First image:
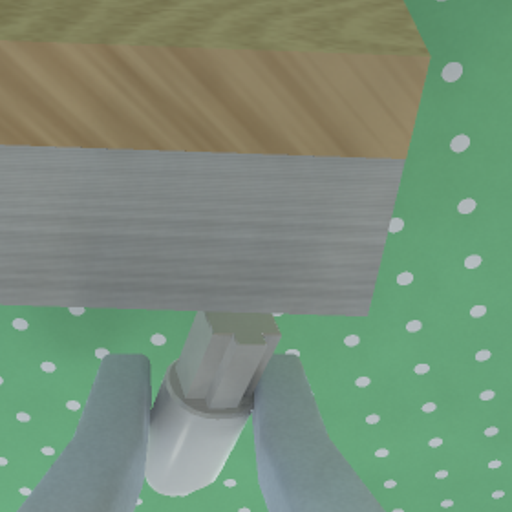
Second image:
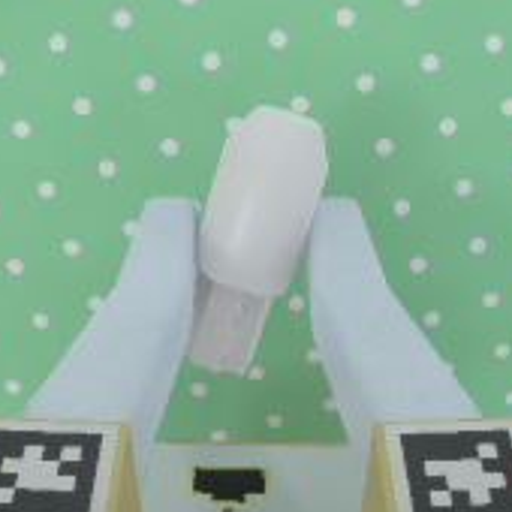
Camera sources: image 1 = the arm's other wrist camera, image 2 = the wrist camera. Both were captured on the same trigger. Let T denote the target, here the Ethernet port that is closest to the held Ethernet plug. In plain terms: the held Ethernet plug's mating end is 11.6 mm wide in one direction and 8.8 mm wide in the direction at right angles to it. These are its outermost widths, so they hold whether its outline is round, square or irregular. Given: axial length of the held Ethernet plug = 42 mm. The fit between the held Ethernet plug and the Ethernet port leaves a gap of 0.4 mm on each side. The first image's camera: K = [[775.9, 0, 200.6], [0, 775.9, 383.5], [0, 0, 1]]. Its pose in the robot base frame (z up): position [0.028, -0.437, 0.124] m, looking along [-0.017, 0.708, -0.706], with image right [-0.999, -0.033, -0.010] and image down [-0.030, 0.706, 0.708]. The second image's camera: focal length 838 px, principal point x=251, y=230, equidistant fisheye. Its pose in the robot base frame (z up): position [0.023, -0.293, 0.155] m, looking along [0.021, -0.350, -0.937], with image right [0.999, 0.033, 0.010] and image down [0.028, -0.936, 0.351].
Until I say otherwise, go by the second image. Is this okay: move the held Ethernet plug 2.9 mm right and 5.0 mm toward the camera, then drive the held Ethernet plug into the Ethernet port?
Not yet. Tilt the held Ethernet plug's tail end 15° left, pivoting on its tip. Twist it 17° counterclockwise, as seen from its tail end. Then make that move, and push it straight in.
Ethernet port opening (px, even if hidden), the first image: x=231, y=208
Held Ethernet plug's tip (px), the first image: x=241, y=318
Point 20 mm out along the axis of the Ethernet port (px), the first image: x=223, y=328
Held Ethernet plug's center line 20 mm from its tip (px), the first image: x=203, y=402
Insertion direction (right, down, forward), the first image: [0.03, -0.71, -0.71]
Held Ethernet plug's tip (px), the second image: x=214, y=356
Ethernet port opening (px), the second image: x=228, y=481
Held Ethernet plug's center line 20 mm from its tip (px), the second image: x=248, y=247
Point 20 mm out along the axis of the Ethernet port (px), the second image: x=231, y=383
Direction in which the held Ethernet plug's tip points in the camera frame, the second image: [-0.28, 0.91, 0.31]
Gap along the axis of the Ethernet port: 22.2 mm
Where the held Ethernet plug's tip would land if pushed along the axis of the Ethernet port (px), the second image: x=212, y=463
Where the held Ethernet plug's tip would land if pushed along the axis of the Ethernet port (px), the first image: x=253, y=189
